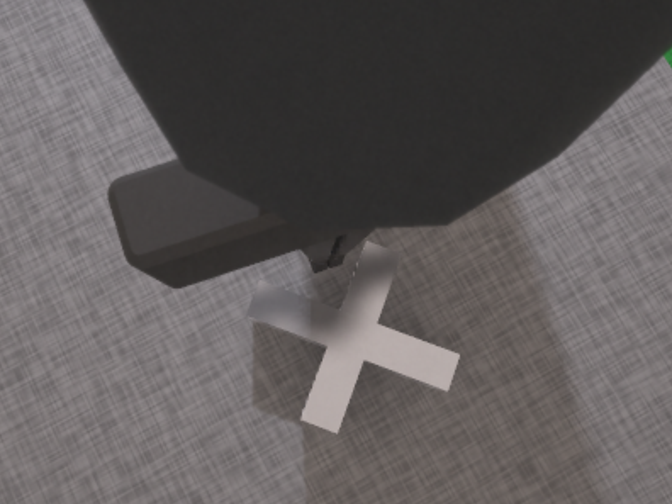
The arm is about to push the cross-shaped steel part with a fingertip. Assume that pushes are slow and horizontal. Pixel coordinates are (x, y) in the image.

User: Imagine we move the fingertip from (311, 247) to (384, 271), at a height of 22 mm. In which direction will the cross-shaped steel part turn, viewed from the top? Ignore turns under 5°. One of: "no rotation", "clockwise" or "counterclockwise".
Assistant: clockwise
